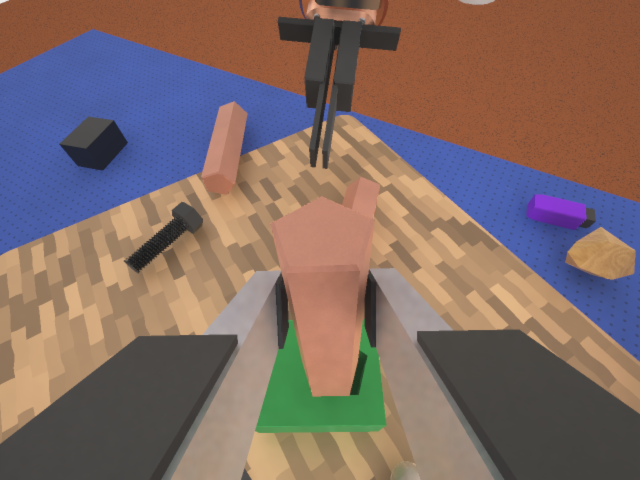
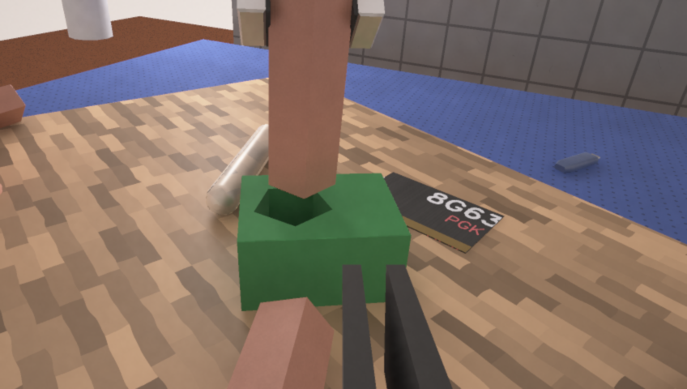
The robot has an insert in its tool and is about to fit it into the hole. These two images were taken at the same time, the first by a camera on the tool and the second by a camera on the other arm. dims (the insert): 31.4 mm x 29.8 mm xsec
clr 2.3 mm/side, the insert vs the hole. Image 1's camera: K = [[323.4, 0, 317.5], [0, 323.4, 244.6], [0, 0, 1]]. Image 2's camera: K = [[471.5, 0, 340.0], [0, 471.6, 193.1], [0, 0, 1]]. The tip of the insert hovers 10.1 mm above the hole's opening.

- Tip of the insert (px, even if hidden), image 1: [330, 371]
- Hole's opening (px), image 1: [337, 366]
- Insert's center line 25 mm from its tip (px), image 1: [329, 353]
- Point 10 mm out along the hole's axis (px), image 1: [337, 361]
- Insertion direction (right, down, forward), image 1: [0.03, 0.56, 0.83]
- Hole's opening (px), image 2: [292, 204]
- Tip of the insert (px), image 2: [301, 180]
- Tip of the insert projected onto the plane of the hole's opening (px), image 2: [301, 198]
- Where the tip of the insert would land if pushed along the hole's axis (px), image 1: [330, 375]
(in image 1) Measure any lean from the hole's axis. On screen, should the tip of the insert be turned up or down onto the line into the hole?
up
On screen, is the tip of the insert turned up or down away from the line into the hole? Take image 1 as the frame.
down
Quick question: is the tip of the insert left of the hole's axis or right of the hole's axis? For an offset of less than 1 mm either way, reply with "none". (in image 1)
Left
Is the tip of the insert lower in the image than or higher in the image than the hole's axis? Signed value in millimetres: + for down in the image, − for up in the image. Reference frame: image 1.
5.0
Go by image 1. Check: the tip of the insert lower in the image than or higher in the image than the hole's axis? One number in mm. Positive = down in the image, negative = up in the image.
5.0
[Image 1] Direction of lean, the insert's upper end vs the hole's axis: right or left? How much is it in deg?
1° left
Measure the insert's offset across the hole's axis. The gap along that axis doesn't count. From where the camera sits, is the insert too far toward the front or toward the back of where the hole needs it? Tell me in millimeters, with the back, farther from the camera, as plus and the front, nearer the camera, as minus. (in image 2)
+5.2 mm
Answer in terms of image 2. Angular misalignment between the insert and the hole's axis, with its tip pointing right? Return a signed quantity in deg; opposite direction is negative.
-2
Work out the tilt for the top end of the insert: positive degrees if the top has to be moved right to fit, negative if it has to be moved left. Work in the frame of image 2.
-2°
